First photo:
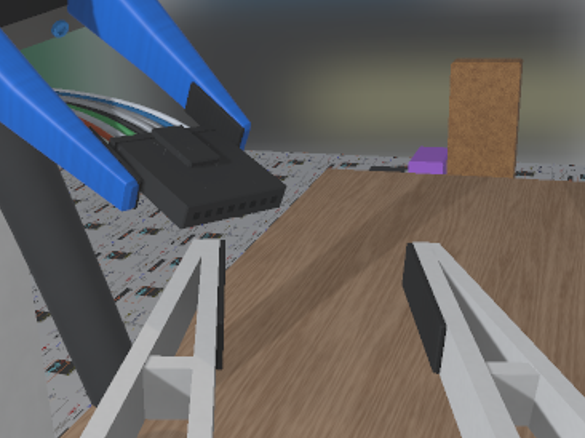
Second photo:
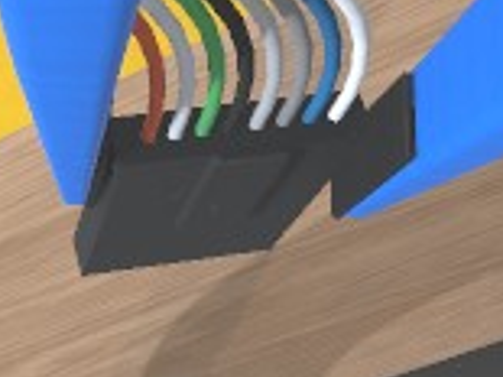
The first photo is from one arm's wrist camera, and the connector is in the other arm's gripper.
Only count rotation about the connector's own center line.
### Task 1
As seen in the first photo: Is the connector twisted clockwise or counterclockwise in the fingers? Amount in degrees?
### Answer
clockwise, 14°

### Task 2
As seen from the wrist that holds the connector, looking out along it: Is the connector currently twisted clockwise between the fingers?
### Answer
no

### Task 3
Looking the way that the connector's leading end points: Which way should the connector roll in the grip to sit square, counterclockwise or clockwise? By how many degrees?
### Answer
clockwise, 14°

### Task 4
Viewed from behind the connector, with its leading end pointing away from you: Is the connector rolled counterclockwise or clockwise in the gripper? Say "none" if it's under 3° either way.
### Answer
counterclockwise
